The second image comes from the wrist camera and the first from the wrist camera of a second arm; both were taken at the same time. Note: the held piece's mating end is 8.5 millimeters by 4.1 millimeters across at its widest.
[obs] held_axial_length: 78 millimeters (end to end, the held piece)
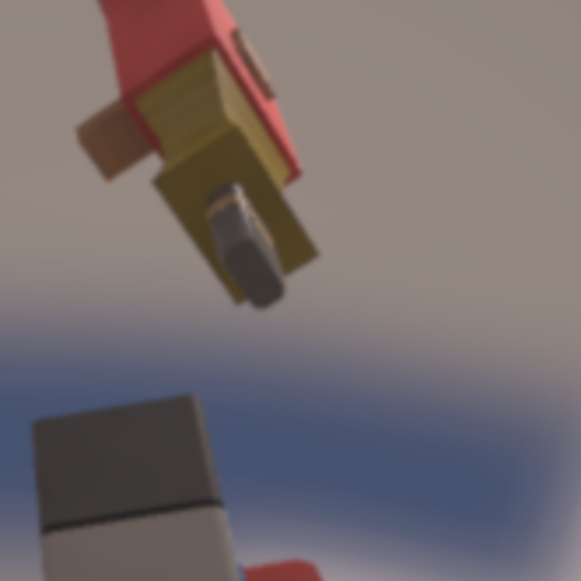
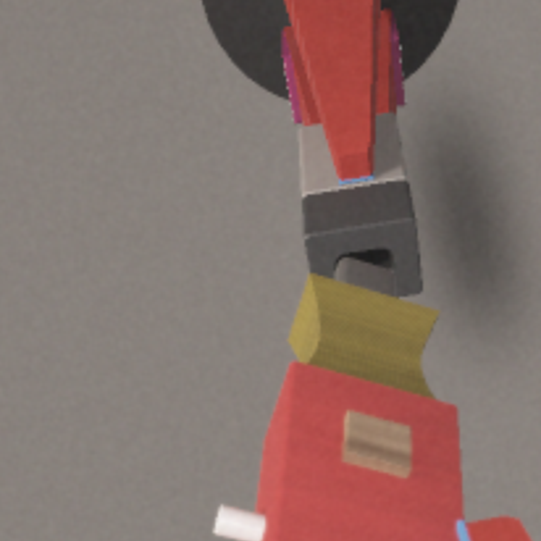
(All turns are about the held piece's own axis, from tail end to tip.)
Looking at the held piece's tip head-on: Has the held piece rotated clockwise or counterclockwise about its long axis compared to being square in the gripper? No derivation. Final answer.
Counterclockwise
